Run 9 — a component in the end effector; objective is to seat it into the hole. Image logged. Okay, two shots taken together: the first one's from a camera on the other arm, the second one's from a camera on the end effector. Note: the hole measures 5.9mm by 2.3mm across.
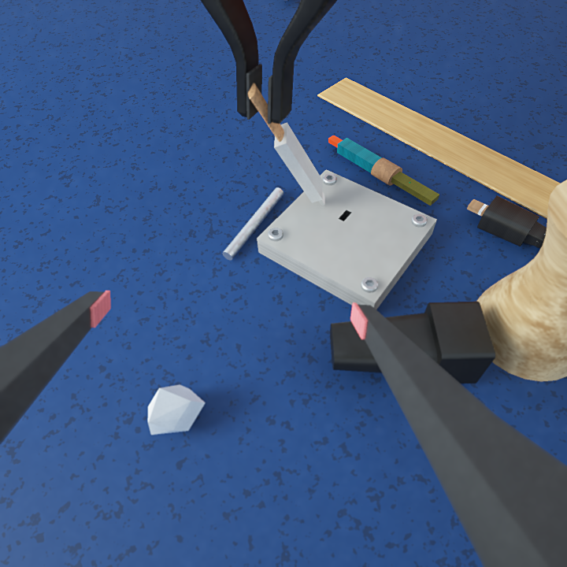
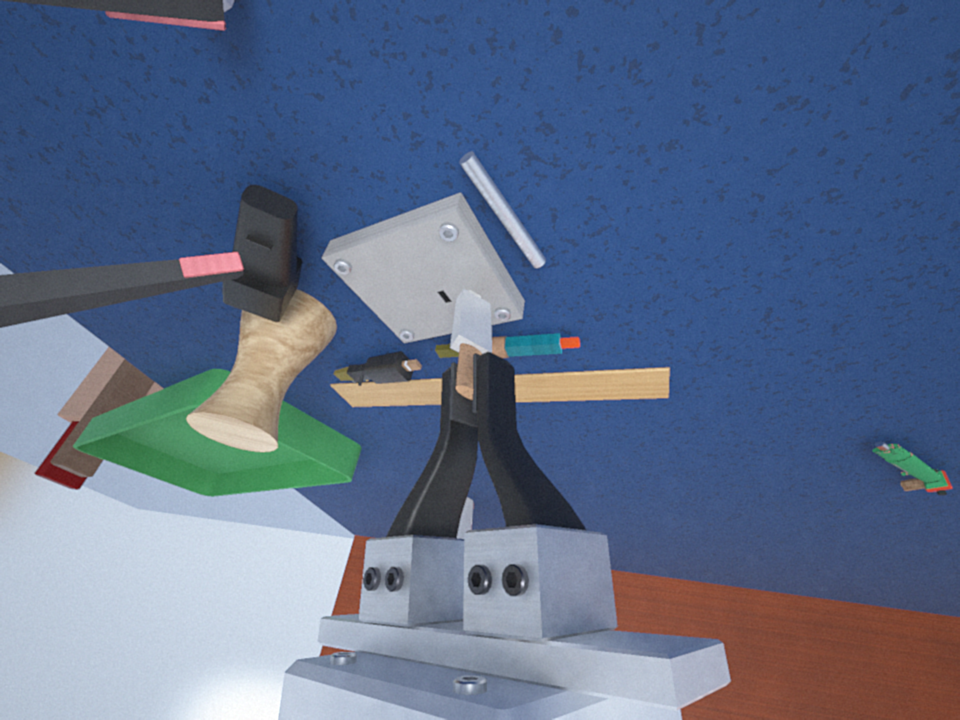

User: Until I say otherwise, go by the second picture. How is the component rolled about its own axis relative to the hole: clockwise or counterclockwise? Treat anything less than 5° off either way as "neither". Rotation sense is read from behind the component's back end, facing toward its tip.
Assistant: Counterclockwise

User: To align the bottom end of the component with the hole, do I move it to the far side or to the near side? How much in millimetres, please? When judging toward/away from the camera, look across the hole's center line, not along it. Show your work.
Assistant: The second picture: tip at (473, 293), hole at (444, 296)
The first picture: tip at (323, 201), hole at (345, 215)
Let g be the gap along the axis, d the offset away from the second picture's camera, and s the offset to the right in the second picture
s ≈ 10.0 mm
In the second picture it looks -3.8 mm out along the axis: 0.76 g + 0.65 d - 0.03 s = -3.8
In the first picture it looks -9.7 mm across the axis (right is positive): 0.91 d - 0.41 s = -9.7
Solving: g = 0.7 mm, d = -6.2 mm
Answer: 6.2 mm to the far side

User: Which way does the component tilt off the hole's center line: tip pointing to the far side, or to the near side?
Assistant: Far side

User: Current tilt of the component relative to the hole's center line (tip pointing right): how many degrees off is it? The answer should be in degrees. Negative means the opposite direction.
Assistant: -3

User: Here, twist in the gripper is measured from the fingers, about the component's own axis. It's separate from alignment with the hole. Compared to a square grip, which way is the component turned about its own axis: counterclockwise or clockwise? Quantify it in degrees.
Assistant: 20° counterclockwise
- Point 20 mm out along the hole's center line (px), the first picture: (349, 179)
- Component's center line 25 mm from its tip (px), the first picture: (298, 163)
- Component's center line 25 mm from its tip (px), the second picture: (472, 325)
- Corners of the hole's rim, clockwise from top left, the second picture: (437, 292), (443, 290), (451, 301), (445, 302)
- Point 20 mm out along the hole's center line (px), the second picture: (433, 339)
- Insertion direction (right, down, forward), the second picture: [0.15, -0.82, 0.56]
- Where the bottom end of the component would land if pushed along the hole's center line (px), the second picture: (474, 292)
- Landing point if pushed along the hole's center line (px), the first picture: (323, 202)
